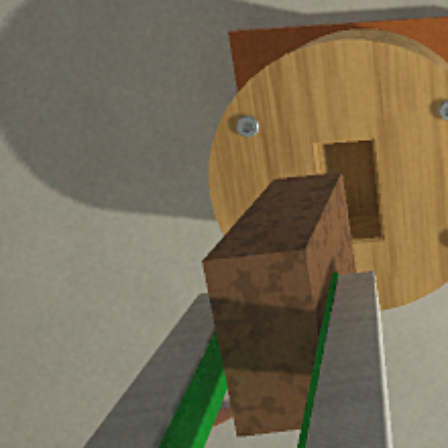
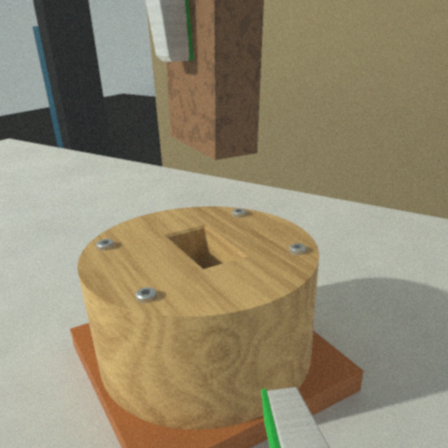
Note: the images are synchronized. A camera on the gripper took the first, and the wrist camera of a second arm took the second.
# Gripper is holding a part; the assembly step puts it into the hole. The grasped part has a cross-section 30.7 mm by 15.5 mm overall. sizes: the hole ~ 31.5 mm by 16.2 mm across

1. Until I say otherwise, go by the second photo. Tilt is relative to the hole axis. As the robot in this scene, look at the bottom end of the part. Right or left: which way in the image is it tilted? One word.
left
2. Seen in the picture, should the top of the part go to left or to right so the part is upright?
left
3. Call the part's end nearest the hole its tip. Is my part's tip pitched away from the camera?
Yes.
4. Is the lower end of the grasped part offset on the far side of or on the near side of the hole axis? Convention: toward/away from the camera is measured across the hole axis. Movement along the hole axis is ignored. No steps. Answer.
near side
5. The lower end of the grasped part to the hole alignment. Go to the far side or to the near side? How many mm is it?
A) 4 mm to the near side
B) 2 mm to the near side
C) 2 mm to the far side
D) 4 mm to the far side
C
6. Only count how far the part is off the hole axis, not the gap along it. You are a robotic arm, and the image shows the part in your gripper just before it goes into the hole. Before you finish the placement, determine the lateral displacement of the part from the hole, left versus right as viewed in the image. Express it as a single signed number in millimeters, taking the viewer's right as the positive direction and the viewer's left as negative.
+5 mm
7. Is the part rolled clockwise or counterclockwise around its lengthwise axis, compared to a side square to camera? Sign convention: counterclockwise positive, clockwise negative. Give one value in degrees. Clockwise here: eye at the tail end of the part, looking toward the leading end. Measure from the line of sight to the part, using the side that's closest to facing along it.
30
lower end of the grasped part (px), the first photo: (317, 238)
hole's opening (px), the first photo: (349, 193)
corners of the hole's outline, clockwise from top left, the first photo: (316, 145), (371, 140), (381, 238), (328, 243)
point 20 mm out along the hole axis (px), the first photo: (342, 220)
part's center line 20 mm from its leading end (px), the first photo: (299, 279)
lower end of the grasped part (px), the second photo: (211, 144)
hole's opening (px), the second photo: (204, 244)
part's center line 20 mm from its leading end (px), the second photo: (211, 79)
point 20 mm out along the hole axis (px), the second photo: (201, 194)
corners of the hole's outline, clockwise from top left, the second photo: (167, 235), (204, 226), (244, 255), (204, 267)
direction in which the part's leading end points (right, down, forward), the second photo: [-0.04, 0.85, 0.52]
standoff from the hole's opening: 38 mm
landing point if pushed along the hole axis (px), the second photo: (216, 246)
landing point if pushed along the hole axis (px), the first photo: (337, 183)
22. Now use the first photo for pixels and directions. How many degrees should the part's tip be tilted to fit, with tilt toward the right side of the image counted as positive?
-2°
